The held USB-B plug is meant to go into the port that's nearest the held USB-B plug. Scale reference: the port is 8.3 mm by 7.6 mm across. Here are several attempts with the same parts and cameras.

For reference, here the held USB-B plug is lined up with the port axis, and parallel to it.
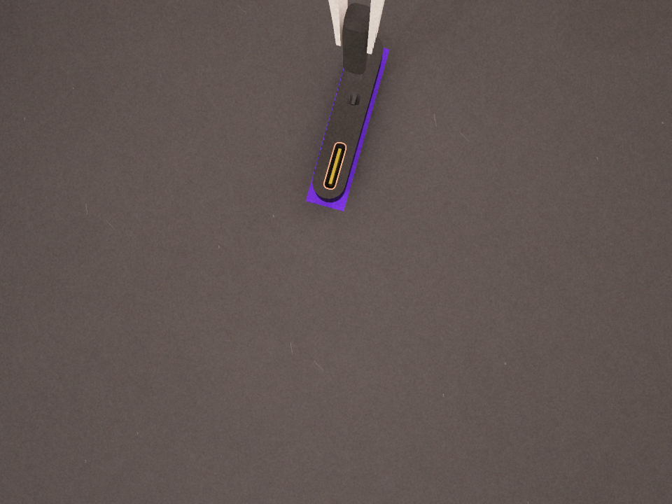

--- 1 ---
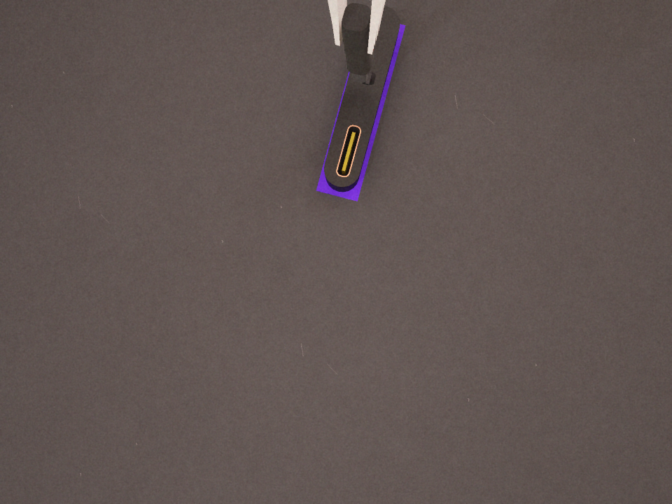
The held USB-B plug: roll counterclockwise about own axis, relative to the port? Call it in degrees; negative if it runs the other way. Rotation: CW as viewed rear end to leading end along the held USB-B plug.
-1

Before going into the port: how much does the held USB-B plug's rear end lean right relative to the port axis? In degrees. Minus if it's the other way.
-5

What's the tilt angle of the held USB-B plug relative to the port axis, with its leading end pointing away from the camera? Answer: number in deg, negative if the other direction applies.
-1
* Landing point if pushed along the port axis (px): [360, 86]

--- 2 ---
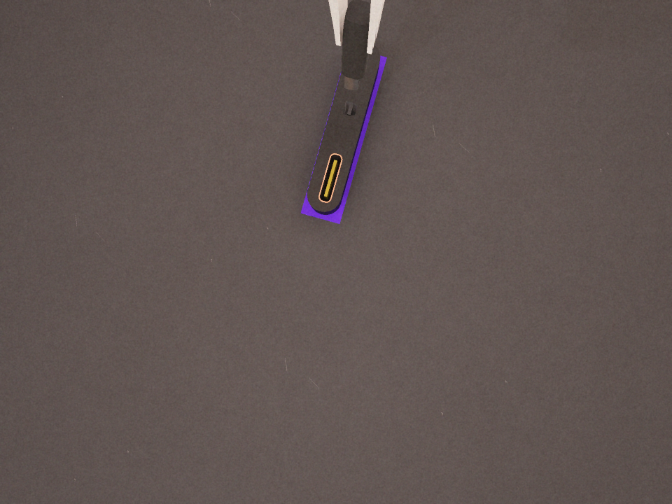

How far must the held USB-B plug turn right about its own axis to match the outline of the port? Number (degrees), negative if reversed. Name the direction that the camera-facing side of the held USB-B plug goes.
1

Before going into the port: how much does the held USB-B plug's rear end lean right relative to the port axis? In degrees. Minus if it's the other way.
3

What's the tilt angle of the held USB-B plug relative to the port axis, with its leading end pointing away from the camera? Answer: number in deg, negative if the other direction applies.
-10
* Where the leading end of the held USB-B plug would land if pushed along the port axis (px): [351, 103]

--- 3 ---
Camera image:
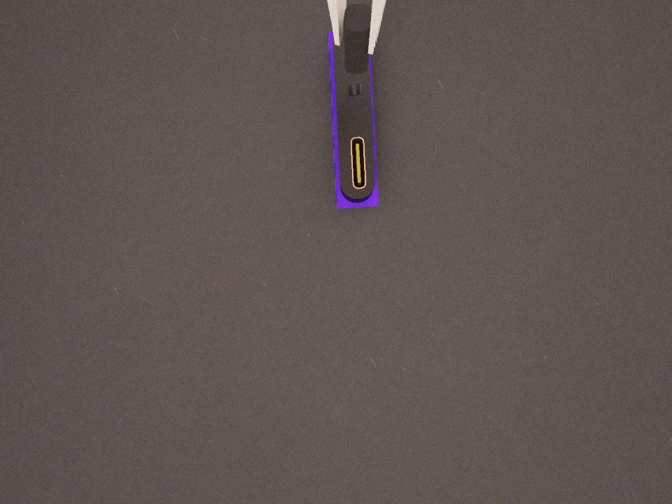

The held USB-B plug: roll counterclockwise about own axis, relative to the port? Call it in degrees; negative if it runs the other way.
0

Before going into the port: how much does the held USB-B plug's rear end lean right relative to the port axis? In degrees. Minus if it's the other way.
0

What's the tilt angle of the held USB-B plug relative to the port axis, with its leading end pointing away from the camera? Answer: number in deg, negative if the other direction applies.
0
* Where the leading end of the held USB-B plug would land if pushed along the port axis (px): [354, 89]

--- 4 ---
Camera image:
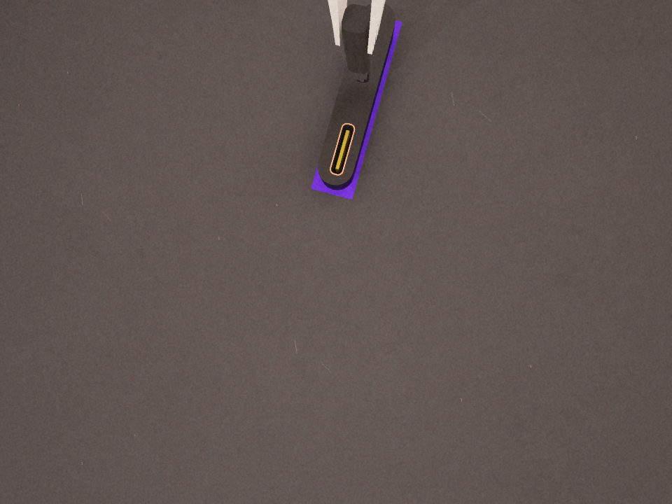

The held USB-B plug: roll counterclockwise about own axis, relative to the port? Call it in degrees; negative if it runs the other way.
0

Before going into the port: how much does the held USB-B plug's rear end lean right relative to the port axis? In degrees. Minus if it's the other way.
-3

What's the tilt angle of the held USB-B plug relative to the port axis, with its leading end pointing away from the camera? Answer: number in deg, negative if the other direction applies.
1
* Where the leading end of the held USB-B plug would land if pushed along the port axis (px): [361, 82]

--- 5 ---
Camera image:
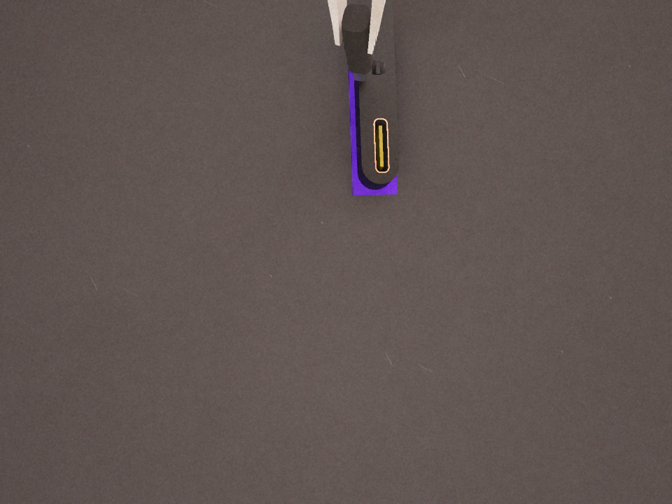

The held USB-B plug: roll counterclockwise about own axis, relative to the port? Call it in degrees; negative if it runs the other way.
-14

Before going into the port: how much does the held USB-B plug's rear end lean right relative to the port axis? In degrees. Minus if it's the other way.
-12

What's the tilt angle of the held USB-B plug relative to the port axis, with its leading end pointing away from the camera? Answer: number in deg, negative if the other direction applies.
5
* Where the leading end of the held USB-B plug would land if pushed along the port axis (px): [361, 77]
